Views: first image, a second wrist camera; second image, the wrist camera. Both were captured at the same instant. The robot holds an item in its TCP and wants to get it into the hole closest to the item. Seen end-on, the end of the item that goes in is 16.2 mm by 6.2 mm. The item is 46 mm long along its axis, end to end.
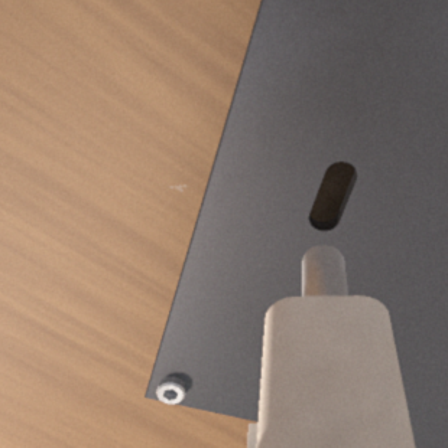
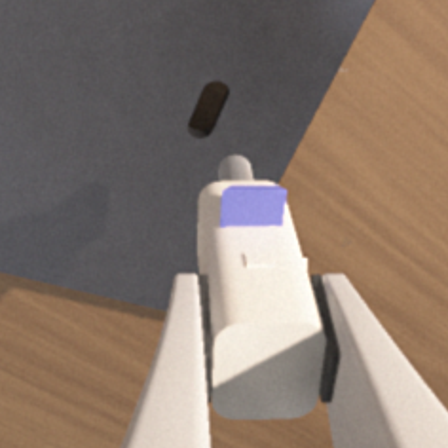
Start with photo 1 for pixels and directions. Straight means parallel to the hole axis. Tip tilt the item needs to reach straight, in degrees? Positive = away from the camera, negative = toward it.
+3°

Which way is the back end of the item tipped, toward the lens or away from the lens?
Away from the lens

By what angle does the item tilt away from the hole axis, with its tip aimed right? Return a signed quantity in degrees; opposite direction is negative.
1

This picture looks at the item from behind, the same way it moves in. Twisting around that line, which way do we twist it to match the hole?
Clockwise.

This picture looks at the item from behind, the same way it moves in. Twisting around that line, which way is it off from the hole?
Counterclockwise.

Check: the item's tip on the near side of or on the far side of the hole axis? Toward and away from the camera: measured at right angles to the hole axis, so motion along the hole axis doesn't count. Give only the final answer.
Near side

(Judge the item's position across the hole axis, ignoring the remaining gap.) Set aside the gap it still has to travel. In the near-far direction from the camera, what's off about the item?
It's too near the camera.

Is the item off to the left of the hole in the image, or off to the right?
It's off to the left.

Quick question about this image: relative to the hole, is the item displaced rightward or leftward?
It's displaced leftward.
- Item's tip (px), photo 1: [323, 285]
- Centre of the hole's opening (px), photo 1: [332, 197]
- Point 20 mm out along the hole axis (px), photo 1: [341, 262]
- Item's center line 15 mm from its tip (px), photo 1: [328, 372]
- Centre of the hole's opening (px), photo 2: [207, 110]
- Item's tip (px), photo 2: [233, 187]
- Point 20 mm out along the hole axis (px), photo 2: [213, 161]
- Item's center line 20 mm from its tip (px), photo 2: [245, 253]
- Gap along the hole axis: 27.0 mm
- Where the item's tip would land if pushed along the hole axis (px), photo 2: [222, 114]
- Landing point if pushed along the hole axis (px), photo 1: [315, 192]
